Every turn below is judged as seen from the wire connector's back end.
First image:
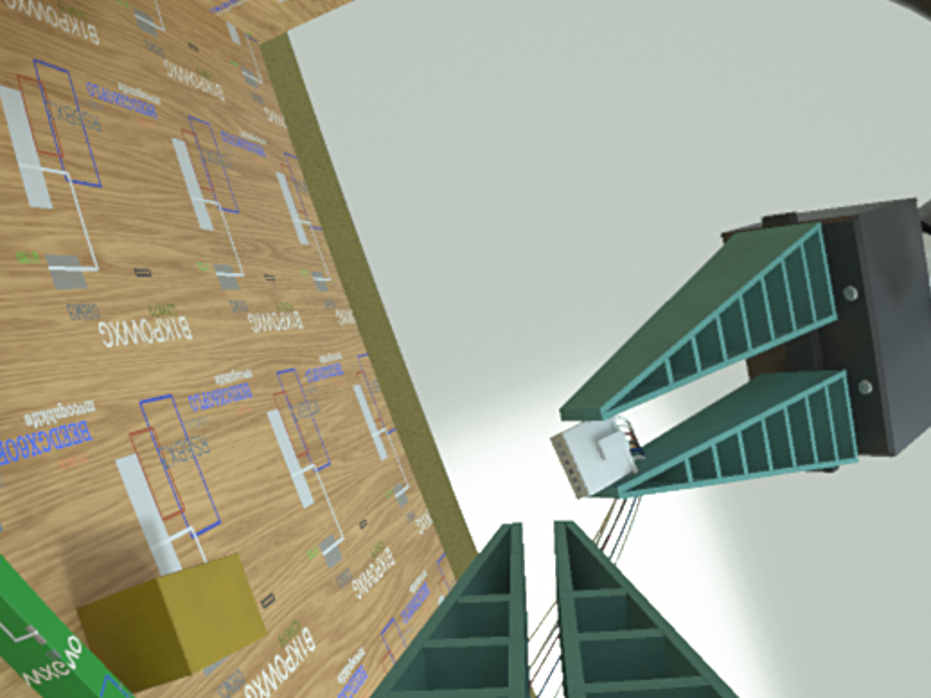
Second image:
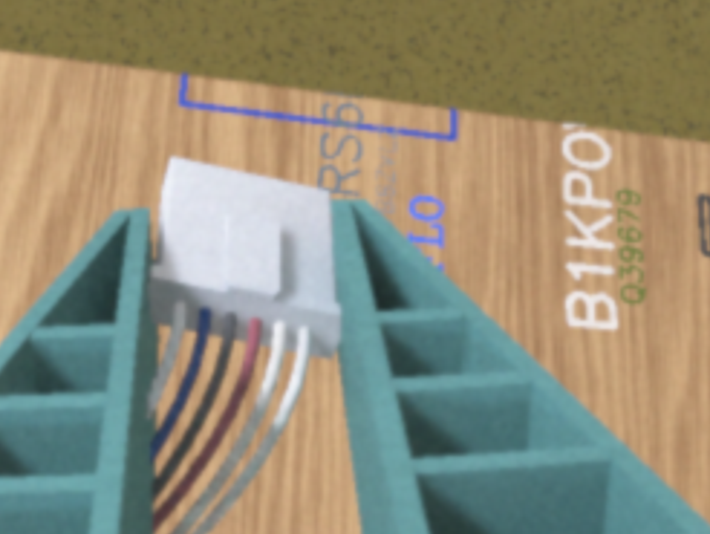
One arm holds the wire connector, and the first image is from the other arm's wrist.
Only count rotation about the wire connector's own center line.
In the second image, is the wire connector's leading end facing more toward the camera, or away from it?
Away
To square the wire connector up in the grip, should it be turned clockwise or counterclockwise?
Counterclockwise
